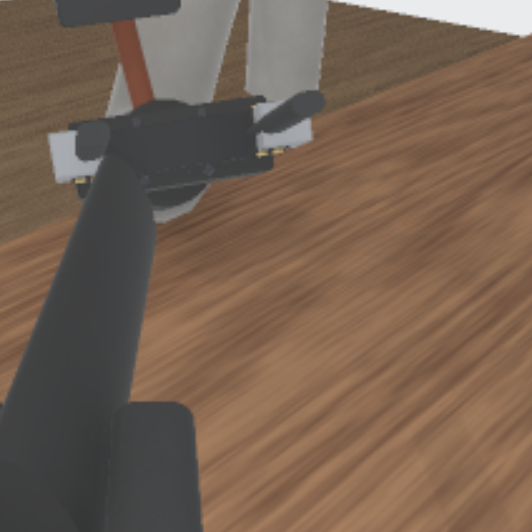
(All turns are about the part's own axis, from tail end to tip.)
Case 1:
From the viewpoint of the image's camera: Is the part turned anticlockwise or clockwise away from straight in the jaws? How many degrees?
20 degrees anticlockwise

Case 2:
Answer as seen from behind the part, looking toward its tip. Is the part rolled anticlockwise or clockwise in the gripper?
anticlockwise

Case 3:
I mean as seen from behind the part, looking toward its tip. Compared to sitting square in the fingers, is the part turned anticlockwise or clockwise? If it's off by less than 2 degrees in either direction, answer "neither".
anticlockwise

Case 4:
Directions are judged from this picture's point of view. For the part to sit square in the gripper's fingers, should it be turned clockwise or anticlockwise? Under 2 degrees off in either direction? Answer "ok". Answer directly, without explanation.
clockwise
